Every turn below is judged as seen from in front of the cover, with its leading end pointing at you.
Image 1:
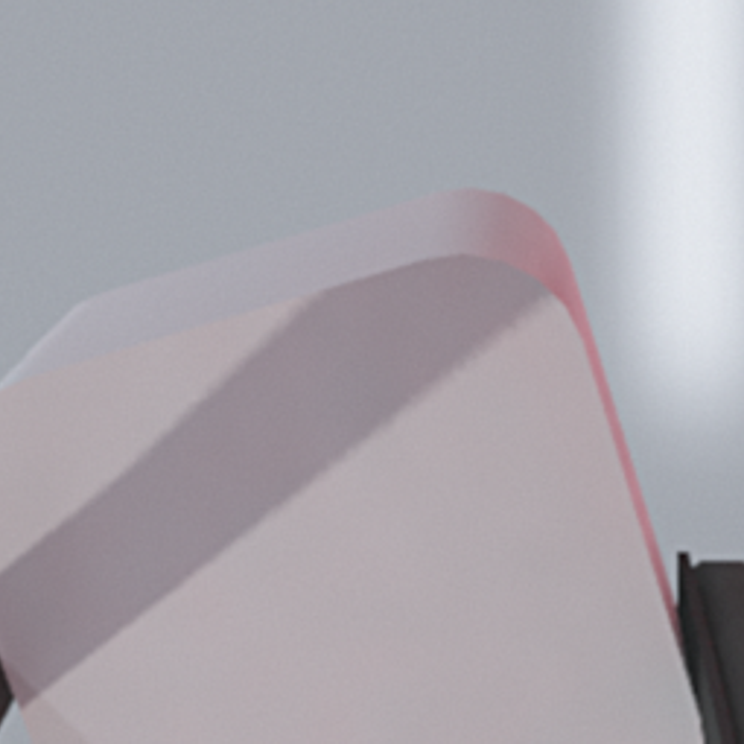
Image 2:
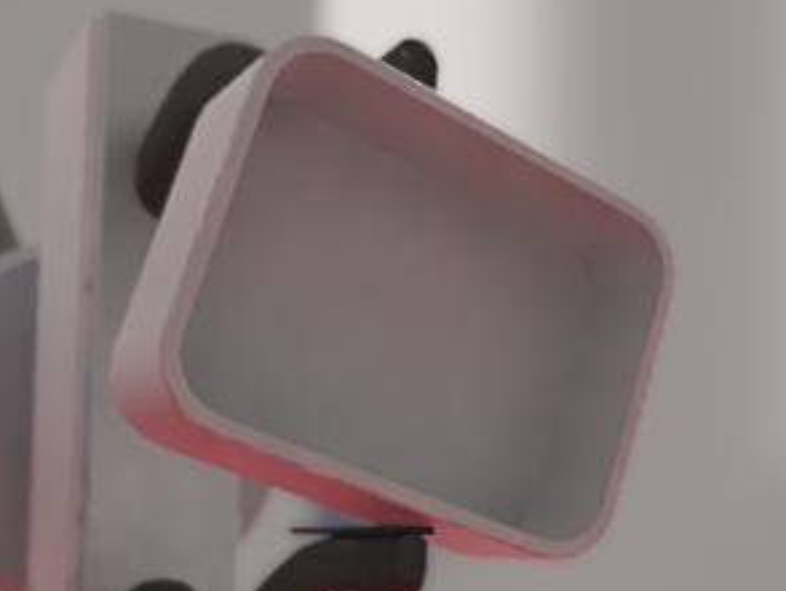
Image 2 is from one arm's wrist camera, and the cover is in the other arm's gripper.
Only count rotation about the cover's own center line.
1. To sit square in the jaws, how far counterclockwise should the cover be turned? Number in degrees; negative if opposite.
17
